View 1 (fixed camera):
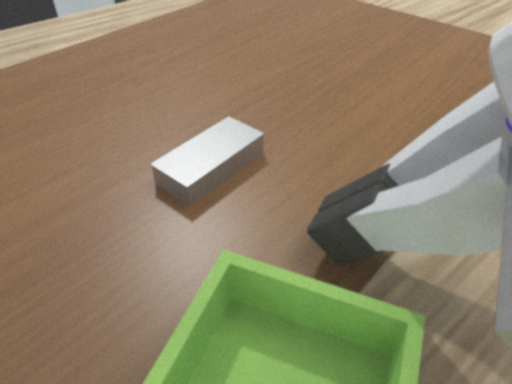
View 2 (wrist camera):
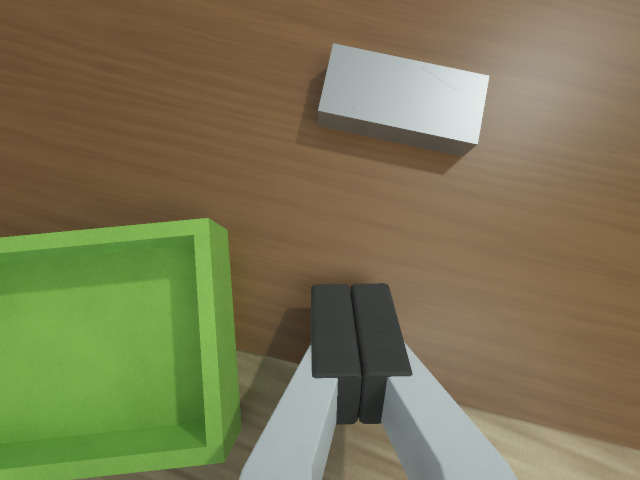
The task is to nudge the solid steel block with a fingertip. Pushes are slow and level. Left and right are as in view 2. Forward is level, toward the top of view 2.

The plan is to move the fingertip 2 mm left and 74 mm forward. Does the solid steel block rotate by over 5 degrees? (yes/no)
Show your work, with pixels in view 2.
The push goes from [348, 307] to [340, 68].
In view 2, it goes mostly up.
The center of mass is at [400, 101].
The push's line passes left of the center of mass.
Pushing up, left of the center of mass, turns it clockwise.
Answer: yes

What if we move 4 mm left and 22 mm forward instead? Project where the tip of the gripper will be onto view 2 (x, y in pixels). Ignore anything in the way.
[334, 234]

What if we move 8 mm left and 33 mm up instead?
[325, 317]
